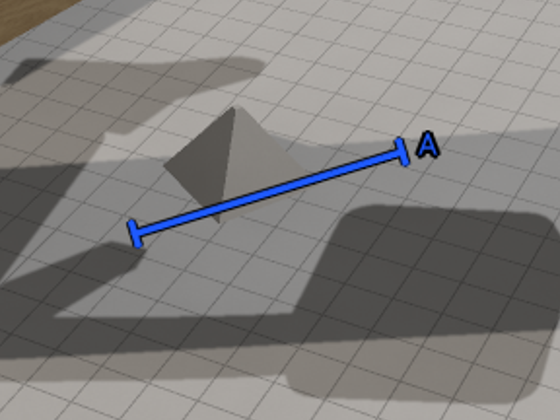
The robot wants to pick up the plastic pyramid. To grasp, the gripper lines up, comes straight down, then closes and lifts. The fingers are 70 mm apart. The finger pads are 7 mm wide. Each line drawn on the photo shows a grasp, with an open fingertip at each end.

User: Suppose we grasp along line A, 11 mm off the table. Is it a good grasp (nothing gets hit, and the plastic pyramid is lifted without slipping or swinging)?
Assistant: No
